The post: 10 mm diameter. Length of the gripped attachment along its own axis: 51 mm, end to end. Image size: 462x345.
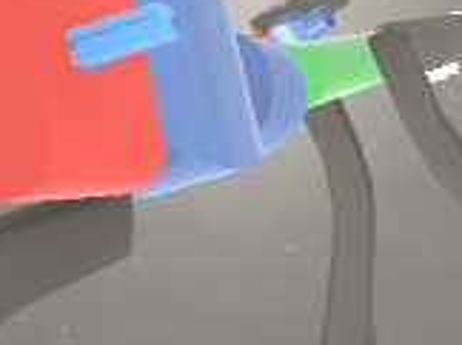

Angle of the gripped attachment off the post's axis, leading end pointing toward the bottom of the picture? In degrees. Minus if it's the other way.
9

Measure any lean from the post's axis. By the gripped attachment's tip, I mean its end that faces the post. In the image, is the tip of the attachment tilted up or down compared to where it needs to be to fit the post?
down

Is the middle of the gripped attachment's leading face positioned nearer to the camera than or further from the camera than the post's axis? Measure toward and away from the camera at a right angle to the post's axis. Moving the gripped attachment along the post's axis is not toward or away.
Nearer

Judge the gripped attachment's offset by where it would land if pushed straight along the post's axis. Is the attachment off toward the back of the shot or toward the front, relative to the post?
Toward the front
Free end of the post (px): (292, 77)
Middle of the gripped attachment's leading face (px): (254, 97)
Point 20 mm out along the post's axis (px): (238, 91)
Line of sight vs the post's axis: 21 deg
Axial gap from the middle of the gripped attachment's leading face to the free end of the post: 26.0 mm
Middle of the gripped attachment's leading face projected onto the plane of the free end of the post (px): (322, 78)
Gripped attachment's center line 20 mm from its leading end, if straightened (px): (178, 118)
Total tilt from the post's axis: 10 deg
